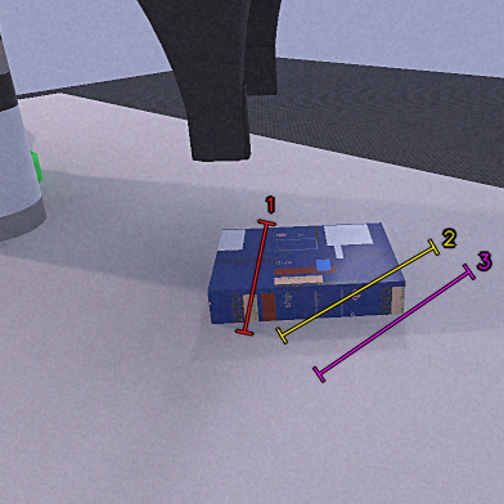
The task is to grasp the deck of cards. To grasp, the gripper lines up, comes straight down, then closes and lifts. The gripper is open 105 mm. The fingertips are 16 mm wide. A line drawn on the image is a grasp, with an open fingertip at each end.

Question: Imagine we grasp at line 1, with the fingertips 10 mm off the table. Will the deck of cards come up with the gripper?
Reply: Yes
